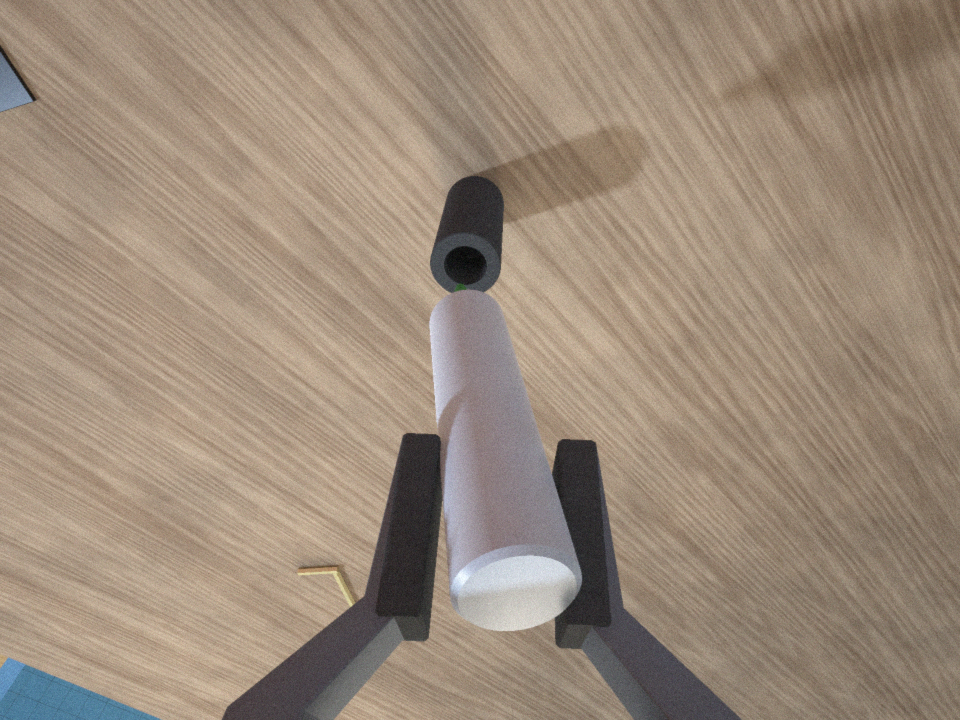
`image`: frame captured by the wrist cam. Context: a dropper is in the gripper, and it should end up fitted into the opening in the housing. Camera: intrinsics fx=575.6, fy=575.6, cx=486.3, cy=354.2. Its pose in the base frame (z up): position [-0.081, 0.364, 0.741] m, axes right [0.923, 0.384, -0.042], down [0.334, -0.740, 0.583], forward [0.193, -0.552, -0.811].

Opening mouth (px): [465, 265]
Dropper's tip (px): [460, 287]
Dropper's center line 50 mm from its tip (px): [480, 393]
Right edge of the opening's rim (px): [486, 269]
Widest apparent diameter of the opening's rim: 43 px
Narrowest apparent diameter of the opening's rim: 38 px
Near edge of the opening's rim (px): [468, 246]
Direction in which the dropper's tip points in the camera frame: [-0.12, -0.54, 0.84]
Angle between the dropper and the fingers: 21 degrees
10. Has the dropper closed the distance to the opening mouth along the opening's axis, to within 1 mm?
No
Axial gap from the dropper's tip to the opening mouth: 30.3 mm
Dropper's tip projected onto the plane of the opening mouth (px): [467, 241]
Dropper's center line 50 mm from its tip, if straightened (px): [441, 404]
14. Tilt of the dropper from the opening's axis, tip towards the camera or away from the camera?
Away
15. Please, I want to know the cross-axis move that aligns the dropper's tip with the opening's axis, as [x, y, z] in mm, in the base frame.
[2.5, -8.4, 0.0]
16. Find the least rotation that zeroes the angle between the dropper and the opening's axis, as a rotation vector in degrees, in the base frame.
[6, -7, 0]
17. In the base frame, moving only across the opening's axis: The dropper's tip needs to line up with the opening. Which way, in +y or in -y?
-y
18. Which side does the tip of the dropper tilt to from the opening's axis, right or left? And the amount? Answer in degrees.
Left, 9 degrees
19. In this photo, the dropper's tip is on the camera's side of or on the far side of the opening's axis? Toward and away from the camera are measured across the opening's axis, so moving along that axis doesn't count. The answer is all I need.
Camera's side
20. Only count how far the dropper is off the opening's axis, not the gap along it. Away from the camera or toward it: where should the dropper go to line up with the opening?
Away from it
